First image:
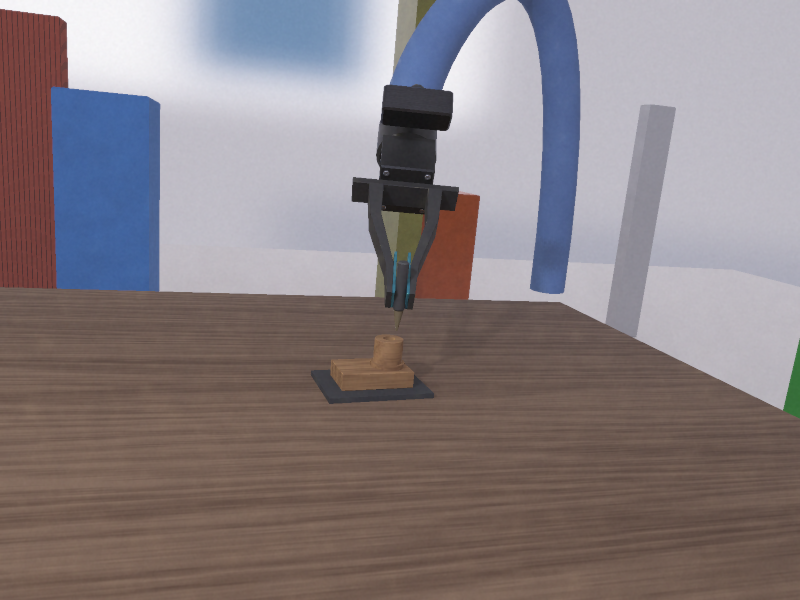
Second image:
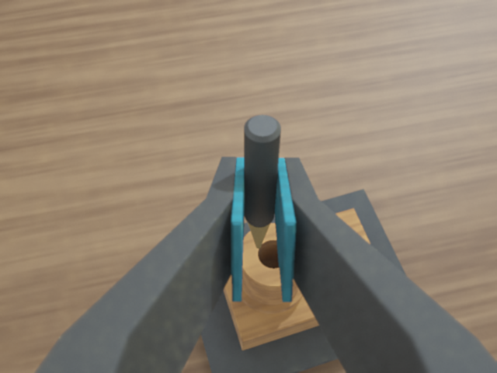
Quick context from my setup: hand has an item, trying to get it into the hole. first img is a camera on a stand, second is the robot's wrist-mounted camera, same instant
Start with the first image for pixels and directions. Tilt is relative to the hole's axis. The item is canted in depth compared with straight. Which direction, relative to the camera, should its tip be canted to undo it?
Toward the camera
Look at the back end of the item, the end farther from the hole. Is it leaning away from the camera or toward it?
Toward it
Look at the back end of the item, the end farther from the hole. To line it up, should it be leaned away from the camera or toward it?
Away
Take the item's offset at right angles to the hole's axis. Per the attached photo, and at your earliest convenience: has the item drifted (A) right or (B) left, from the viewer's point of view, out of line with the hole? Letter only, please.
A
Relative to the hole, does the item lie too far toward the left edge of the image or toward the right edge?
It lies too far toward the right edge.
